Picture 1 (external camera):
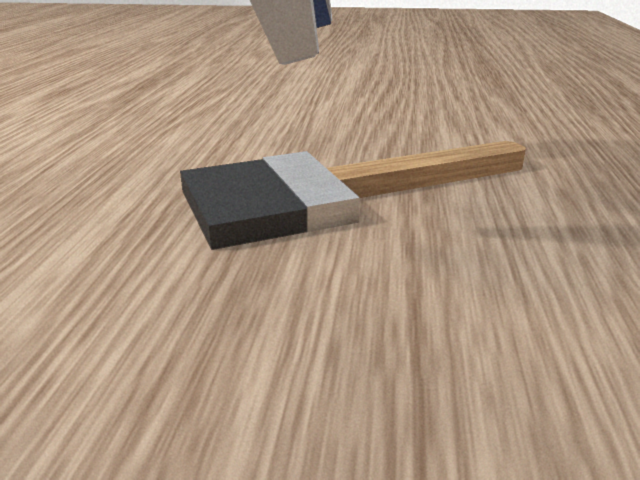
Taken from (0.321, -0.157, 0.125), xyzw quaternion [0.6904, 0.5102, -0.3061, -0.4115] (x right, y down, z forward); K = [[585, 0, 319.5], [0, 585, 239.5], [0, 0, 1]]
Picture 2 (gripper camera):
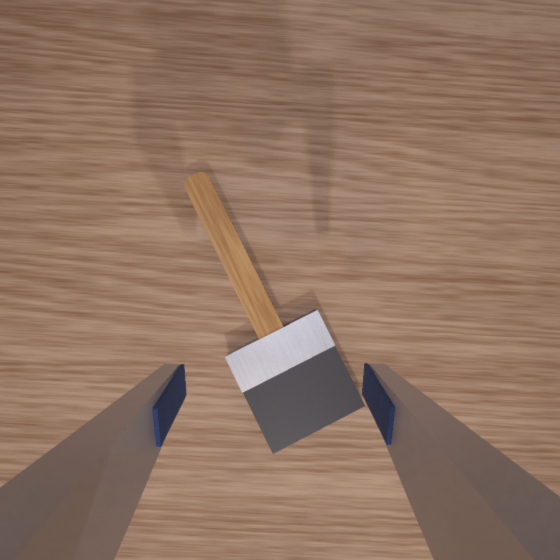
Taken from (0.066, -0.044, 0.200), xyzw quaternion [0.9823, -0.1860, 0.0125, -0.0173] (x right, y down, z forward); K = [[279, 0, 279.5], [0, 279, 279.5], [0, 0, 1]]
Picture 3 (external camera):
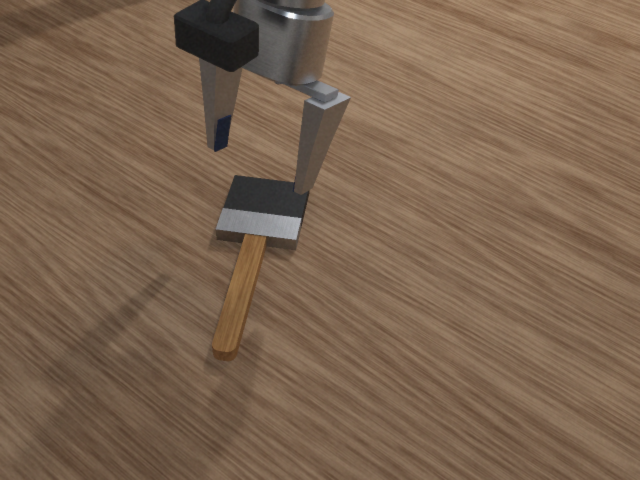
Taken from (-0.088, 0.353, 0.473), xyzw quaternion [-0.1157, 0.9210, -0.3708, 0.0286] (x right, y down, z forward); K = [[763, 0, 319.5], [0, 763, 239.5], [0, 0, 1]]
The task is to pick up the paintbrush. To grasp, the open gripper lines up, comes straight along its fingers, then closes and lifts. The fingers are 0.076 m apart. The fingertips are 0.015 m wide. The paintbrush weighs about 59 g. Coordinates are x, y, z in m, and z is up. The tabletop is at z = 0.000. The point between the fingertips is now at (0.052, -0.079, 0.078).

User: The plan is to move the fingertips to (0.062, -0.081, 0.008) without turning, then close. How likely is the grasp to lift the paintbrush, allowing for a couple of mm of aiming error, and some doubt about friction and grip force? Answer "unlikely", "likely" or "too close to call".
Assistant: unlikely

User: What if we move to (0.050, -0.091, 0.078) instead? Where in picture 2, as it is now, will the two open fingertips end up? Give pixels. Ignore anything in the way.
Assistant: (189, 408) and (367, 407)

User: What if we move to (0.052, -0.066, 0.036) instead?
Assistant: (201, 335) and (331, 335)

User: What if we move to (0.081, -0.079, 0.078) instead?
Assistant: (248, 354) and (422, 354)

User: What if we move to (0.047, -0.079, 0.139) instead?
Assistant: (66, 483) and (430, 479)
